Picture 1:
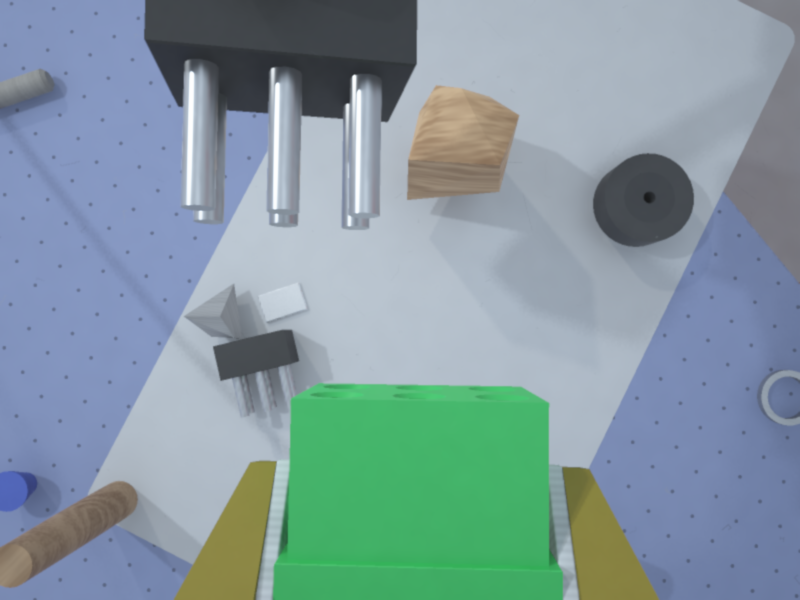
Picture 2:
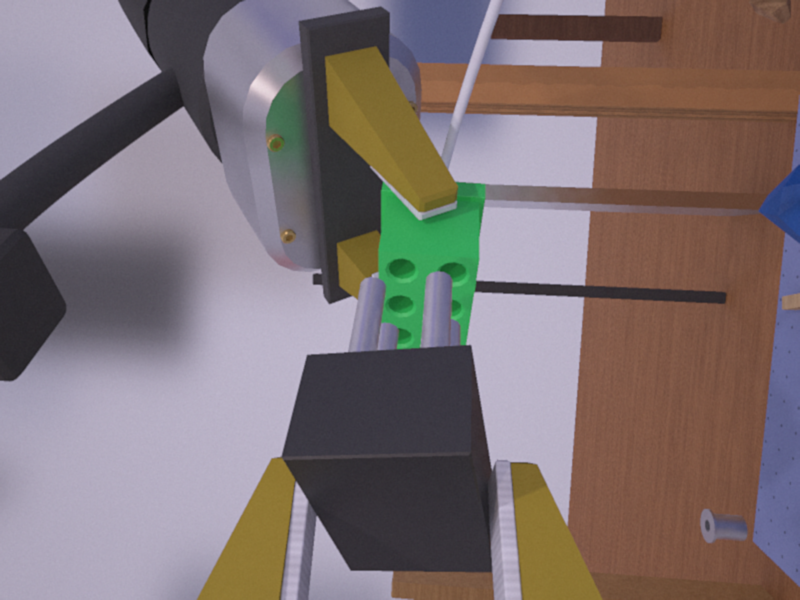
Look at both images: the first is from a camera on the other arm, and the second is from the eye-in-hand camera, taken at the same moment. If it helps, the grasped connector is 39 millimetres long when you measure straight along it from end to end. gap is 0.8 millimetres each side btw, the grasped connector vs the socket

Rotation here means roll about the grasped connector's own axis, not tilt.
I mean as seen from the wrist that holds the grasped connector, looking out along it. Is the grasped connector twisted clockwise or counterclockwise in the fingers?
Counterclockwise

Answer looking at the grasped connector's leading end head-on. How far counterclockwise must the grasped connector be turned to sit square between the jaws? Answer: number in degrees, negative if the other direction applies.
11.2

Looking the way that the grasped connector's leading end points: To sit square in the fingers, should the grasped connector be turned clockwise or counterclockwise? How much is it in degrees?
Clockwise, 11.2 deg

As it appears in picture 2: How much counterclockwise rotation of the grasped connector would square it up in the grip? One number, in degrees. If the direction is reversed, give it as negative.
-11.2
